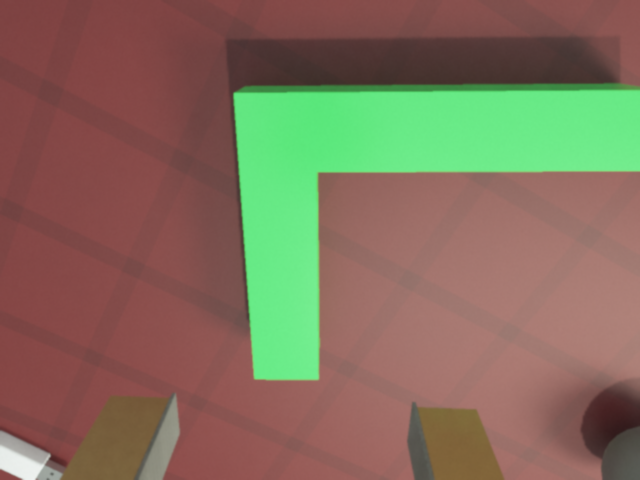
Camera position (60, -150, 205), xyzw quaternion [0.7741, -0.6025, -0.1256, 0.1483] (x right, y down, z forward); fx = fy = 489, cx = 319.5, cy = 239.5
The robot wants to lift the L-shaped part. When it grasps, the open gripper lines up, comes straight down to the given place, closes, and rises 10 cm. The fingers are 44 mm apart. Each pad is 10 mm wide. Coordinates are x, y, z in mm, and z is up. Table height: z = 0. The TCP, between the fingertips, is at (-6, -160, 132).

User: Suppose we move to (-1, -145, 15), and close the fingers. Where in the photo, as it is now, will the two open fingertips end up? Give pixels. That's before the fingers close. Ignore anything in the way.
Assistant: (226, 190) and (335, 194)

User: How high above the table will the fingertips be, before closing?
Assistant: 15 mm

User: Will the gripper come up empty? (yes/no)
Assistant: no

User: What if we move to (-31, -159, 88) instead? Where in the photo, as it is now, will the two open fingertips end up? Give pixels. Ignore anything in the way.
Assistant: (206, 370) and (356, 376)

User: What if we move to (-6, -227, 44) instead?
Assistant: (428, 280) and (547, 284)

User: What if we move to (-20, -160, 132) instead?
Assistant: (168, 465) and (388, 473)

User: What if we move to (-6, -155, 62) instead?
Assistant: (225, 255) and (361, 261)

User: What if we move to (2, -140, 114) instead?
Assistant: (115, 305) and (320, 312)

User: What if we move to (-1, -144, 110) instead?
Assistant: (139, 310) and (333, 317)
